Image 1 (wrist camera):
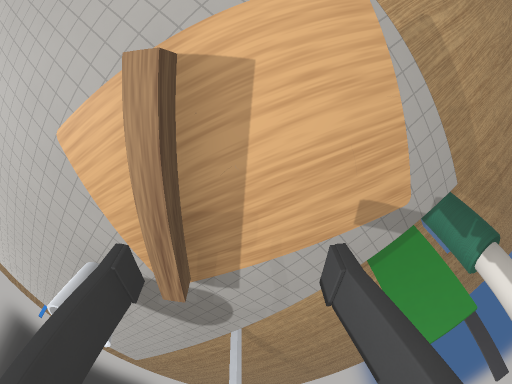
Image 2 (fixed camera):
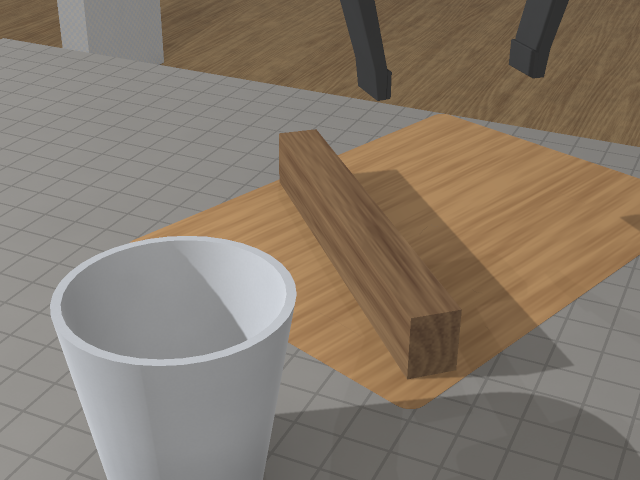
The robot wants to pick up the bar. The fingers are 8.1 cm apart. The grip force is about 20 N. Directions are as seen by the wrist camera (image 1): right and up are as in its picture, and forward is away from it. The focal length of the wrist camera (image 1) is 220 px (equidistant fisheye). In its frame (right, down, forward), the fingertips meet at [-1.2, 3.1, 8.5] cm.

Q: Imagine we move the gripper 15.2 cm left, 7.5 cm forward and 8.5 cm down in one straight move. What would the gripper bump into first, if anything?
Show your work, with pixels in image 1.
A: Path of the gripper's tip: [226, 268] to [95, 306]
Height above the table: 8.8 cm to 5.7 cm
After 14.6 cm, a finger hits the cup at [69, 312].
Answer: The cup

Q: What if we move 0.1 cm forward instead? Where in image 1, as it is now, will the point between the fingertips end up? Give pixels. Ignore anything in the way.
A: [227, 267]

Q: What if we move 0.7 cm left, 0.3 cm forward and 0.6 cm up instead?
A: [211, 251]
